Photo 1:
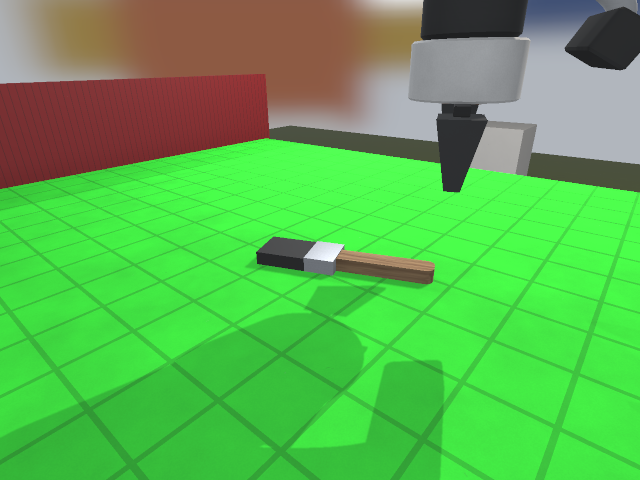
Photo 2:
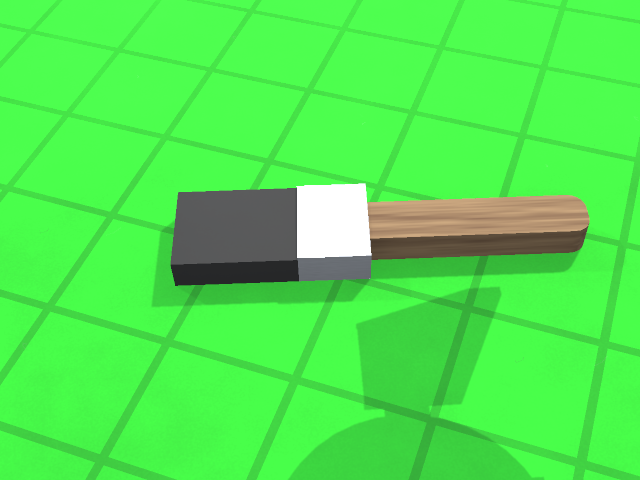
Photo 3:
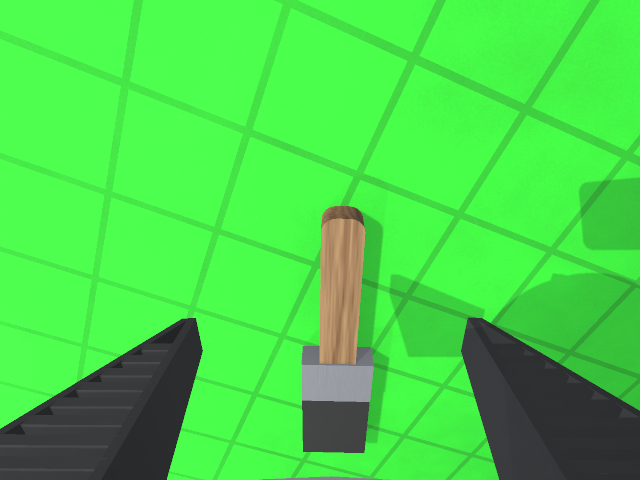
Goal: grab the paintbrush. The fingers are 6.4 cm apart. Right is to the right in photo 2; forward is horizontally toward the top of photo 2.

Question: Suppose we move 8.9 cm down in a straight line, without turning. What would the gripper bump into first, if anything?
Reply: The table
